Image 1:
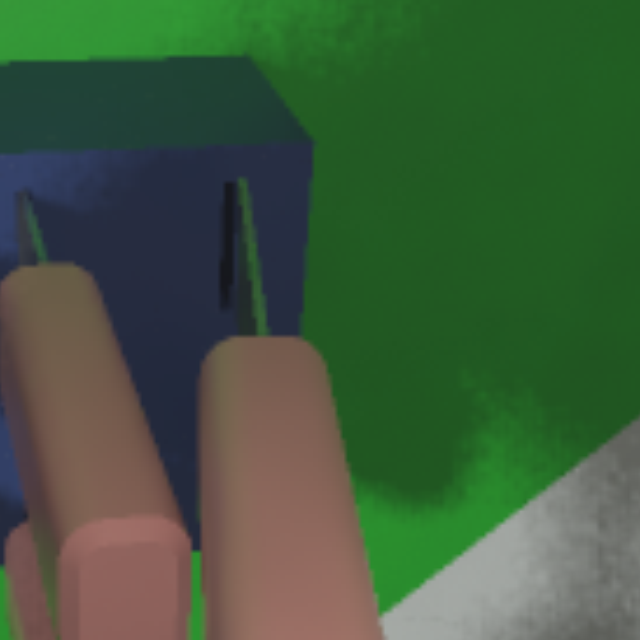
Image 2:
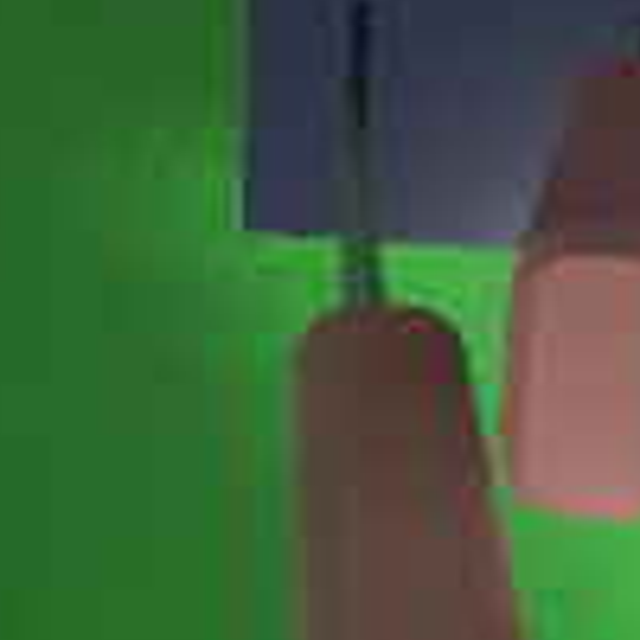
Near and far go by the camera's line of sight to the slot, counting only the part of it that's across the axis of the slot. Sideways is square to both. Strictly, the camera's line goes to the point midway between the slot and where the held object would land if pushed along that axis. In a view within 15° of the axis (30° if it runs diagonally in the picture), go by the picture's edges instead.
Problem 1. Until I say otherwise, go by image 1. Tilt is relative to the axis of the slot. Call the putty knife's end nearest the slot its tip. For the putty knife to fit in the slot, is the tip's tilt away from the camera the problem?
Yes
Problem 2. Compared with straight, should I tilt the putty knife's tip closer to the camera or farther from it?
Closer to the camera.
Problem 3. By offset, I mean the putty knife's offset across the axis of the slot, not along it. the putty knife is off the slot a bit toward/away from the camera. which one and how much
toward, 5.5 mm
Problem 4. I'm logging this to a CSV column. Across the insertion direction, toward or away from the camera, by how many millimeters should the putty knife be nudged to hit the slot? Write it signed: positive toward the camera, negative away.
-5.5
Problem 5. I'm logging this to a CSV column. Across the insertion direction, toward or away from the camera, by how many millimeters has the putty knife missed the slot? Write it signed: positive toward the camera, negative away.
5.5
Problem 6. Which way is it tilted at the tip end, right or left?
right
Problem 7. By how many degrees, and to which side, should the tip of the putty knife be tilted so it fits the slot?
7° to the left
